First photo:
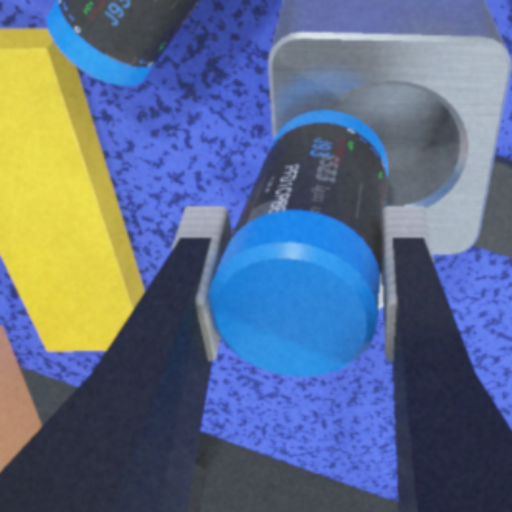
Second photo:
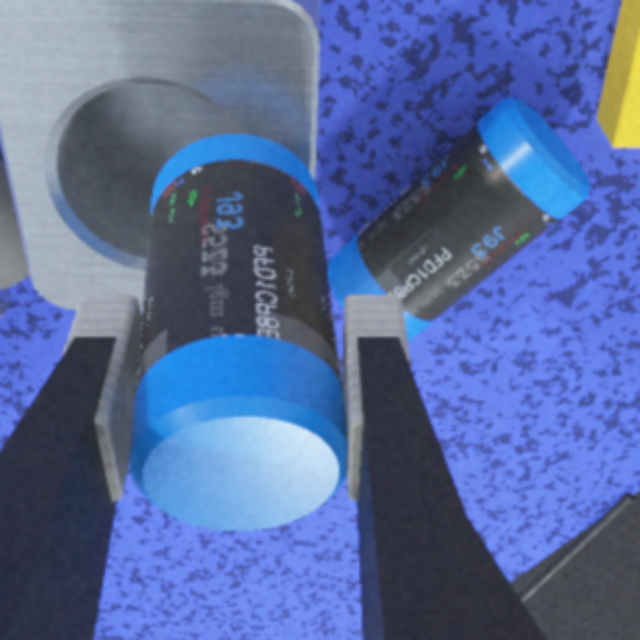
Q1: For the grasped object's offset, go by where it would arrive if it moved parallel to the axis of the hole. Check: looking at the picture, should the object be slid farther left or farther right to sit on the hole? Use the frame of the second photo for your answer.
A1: Farther left
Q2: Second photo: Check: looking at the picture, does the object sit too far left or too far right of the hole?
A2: Too far right
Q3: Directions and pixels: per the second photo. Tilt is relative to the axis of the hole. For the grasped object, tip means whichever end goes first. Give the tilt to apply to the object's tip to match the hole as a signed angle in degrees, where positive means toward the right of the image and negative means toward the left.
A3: +5.6°
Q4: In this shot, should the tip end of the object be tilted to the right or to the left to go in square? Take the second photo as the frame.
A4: It should be tilted to the right.
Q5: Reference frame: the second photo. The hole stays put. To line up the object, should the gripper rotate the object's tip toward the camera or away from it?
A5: Rotate the tip 5.5° away from the camera.
